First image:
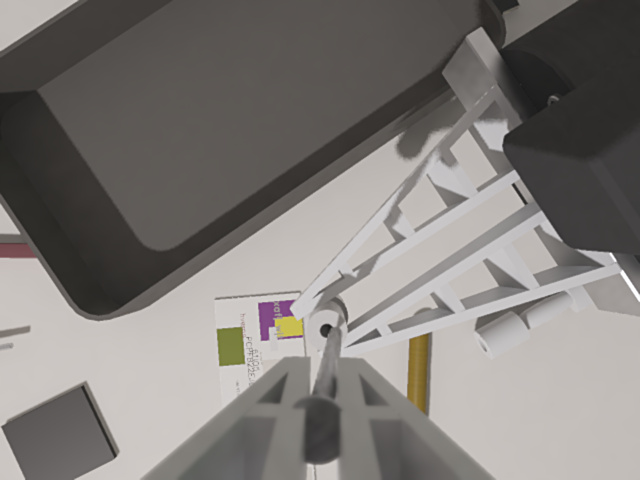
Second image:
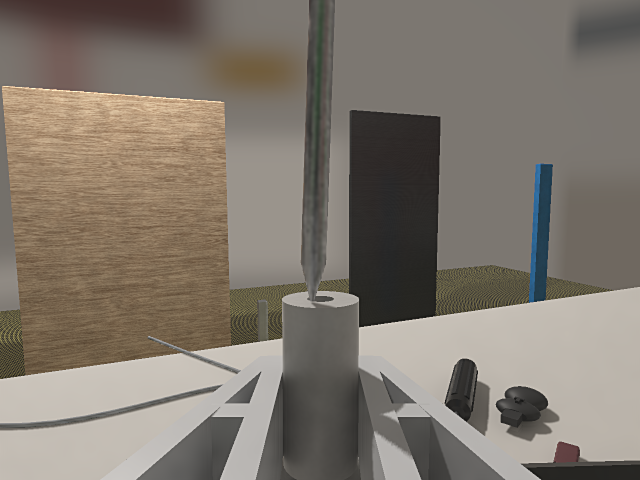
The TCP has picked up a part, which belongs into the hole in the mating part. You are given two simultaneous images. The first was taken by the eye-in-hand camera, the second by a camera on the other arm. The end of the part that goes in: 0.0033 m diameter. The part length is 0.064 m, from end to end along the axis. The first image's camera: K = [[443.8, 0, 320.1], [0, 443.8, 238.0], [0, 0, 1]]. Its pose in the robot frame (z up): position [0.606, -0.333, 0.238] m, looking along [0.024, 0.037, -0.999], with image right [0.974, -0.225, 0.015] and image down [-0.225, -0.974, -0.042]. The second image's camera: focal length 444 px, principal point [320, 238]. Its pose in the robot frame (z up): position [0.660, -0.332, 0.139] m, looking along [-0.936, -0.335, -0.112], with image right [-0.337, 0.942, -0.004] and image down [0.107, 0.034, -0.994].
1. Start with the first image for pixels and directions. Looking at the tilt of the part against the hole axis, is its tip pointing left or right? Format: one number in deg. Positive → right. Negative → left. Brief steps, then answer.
Tip at [336, 329]
50 mm back along its center line: [324, 390]
If it were straight, that would be at [345, 392]
The difference has a component of 20.6 px left
At about 7.05 px/mm, that's 20.6 / 7.05 = 2.9 mm
Its rear end leans asin(2.9 / 50) = 3° that way, so its tip points right
Answer: 3
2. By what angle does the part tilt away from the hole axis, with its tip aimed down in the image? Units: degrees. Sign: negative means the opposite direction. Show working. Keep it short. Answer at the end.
Tip at [336, 329]
50 mm back along its center line: [324, 390]
If it were straight, that would be at [345, 392]
The difference has a component of 1.0 px up in the image
At about 7.12 px/mm, that's 1.0 / 7.12 = 0.1 mm
Its rear end leans asin(0.1 / 50) = 0° that way
Answer: 0
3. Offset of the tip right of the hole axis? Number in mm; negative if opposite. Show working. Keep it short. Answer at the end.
Tip at [336, 329], hole at [326, 330]
Gap along the axis ≈ 0.2 mm
Pushed straight in, it lands at [336, 329]
Its miss has a component of 9.6 px right
Scale that way ≈ 3.93 px/mm
Offset = 9.6 / 3.93 = 2.4 mm
Answer: 2.4
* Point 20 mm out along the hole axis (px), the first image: [327, 347]
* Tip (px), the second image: [312, 301]
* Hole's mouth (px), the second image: [320, 298]
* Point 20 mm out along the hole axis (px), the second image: [320, 150]
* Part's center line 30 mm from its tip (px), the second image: [319, 70]
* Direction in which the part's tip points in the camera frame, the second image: [-0.03, 1.00, 0.04]
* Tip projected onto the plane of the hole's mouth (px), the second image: [312, 302]
